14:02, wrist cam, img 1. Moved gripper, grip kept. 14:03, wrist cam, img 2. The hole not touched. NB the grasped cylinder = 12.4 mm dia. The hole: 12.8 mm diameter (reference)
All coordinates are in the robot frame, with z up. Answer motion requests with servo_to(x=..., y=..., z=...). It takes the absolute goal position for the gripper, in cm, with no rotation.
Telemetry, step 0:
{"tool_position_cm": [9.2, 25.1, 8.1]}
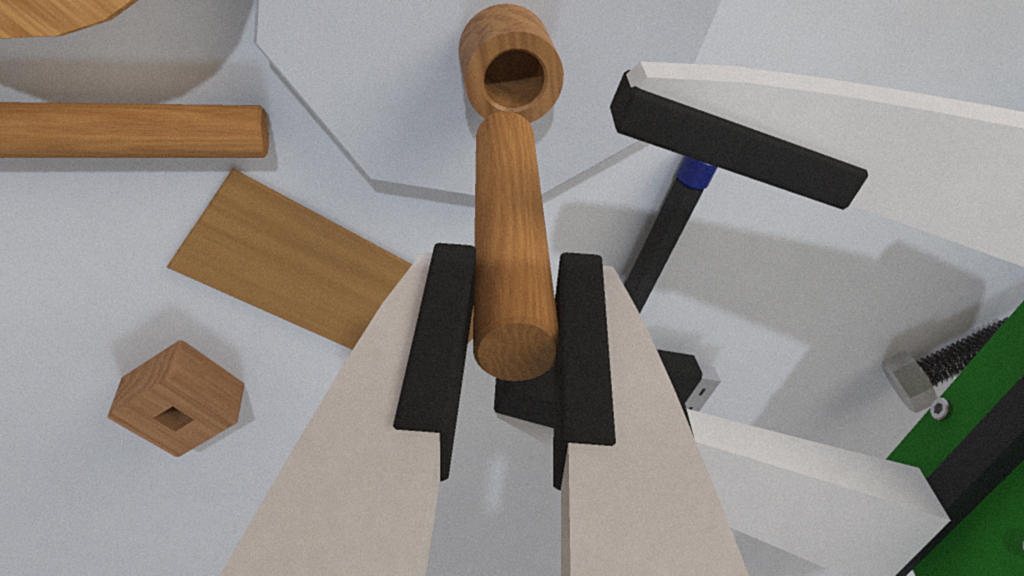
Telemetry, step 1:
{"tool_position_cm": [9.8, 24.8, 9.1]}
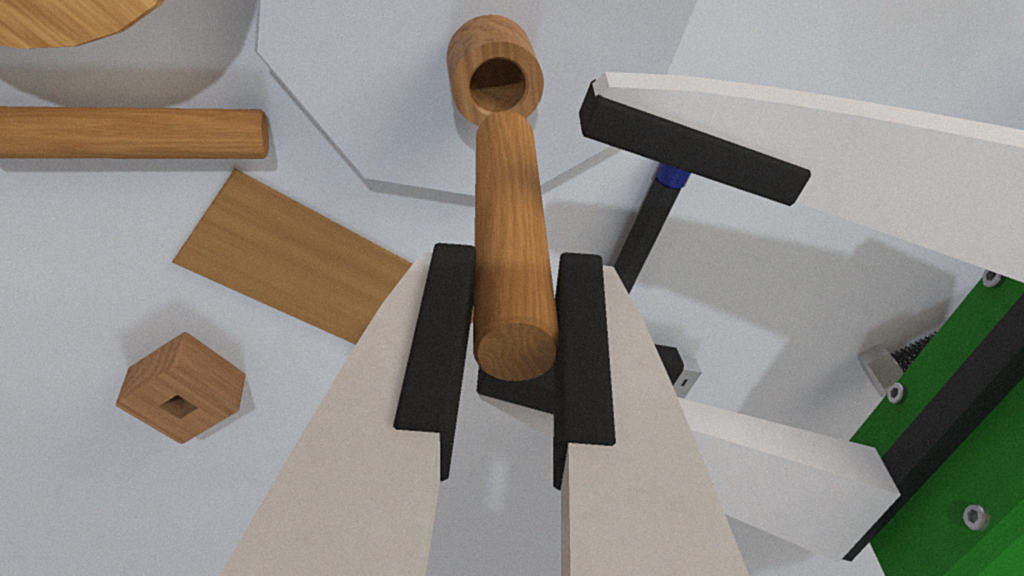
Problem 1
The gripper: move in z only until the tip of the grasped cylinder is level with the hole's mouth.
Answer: servo_to(x=9.8, y=24.8, z=7.7)

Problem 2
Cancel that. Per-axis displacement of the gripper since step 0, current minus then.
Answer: [0.6, -0.3, 1.0]
